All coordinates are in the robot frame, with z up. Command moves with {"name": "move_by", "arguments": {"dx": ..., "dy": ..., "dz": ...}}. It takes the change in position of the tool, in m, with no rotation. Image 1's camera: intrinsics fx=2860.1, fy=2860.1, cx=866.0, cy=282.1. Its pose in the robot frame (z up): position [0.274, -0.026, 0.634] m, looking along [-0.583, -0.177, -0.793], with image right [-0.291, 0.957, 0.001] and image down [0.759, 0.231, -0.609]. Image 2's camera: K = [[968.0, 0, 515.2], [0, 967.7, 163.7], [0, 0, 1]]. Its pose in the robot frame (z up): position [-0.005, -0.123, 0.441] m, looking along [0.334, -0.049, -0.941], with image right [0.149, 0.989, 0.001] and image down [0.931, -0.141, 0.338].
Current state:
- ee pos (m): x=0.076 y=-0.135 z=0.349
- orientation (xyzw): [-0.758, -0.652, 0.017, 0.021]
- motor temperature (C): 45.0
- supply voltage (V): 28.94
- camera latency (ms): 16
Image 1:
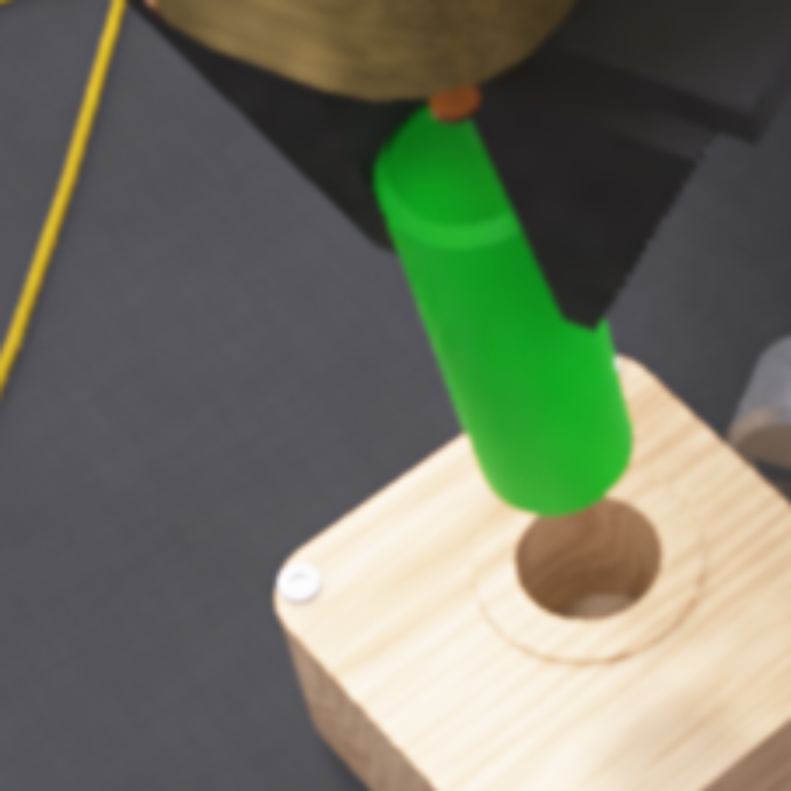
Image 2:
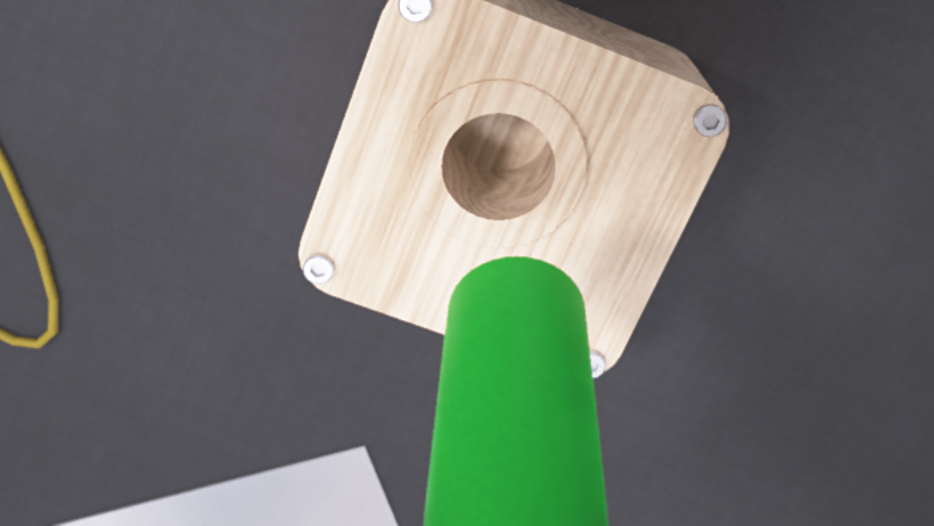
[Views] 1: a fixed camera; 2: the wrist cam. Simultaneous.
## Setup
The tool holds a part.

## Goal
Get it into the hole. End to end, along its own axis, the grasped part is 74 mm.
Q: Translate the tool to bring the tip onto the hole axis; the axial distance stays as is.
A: {"name": "move_by", "arguments": {"dx": -0.009, "dy": -0.002, "dz": 0.000}}
